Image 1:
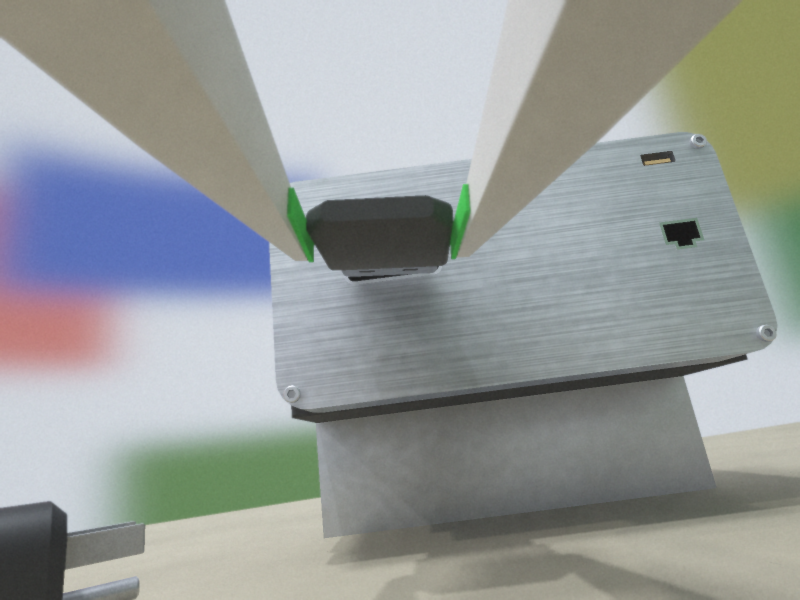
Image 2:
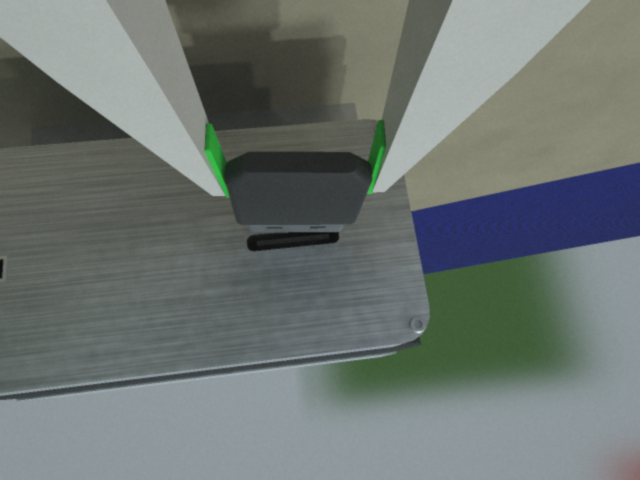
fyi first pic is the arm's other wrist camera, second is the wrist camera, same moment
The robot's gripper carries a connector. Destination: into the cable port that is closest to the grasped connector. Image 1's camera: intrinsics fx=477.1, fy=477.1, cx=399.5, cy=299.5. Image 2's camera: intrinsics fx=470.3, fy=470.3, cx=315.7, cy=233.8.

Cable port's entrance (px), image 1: (393, 268)
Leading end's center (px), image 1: (389, 267)
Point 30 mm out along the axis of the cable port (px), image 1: (387, 233)
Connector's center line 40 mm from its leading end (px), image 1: (378, 217)
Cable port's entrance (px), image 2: (293, 239)
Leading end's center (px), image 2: (295, 224)
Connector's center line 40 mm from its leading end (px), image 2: (299, 172)
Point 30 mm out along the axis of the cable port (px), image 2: (294, 210)
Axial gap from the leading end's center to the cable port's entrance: 8.2 mm
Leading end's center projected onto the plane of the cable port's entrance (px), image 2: (295, 231)
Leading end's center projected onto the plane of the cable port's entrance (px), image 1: (390, 275)
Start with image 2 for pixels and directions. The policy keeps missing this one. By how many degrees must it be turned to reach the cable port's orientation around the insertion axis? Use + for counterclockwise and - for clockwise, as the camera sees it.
5°
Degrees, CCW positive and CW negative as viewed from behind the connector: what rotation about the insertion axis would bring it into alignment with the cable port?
5°
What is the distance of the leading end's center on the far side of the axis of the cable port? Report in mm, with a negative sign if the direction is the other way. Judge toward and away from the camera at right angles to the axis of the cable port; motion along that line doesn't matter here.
2.7
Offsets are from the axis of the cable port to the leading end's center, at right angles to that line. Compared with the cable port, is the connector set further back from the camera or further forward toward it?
Further back
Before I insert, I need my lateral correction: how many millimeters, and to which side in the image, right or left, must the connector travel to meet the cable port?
0.7 mm, left
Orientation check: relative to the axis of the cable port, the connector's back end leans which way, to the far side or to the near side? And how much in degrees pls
Far side, 2°
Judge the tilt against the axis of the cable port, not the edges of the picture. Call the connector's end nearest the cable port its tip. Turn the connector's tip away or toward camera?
away
